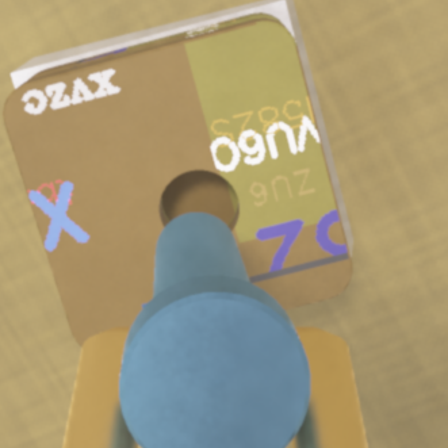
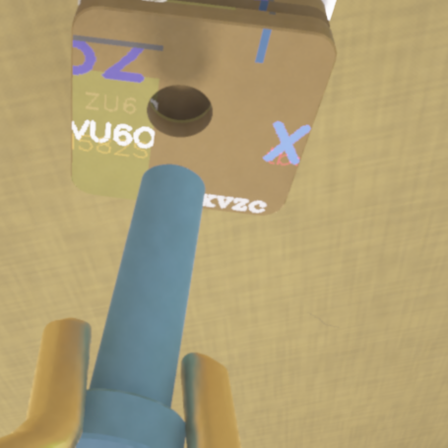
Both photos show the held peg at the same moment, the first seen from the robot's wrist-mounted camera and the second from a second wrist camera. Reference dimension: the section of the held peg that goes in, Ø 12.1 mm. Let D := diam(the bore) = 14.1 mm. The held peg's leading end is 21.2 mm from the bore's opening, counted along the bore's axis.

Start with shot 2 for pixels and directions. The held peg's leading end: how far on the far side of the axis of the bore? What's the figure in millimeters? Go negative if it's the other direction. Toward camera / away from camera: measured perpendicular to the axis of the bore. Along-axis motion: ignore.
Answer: 0.4

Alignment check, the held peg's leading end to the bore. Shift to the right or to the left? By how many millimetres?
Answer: 0.1 mm right

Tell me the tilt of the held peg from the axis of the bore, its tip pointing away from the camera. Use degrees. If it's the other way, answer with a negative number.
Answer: -5.6

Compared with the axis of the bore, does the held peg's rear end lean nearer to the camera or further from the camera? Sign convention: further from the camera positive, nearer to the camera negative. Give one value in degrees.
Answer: 5.6
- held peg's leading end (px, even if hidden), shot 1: [196, 251]
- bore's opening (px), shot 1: [199, 208]
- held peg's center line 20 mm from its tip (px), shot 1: [201, 290]
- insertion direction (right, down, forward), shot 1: [0.00, -0.18, 0.98]
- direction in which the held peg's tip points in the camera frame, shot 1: [-0.06, -0.06, 1.00]
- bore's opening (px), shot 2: [179, 112]
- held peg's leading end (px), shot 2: [173, 182]
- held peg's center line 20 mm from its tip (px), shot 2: [155, 273]
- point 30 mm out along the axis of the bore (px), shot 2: [171, 215]
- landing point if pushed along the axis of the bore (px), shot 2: [179, 113]
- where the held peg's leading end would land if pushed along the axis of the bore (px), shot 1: [198, 206]

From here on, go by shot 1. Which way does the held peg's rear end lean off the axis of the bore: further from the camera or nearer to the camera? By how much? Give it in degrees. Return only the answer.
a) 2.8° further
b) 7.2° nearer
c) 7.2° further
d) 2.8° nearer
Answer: b

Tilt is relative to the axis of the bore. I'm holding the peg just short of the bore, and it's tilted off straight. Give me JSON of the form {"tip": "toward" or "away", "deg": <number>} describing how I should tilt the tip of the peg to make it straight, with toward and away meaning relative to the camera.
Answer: {"tip": "toward", "deg": 7.2}
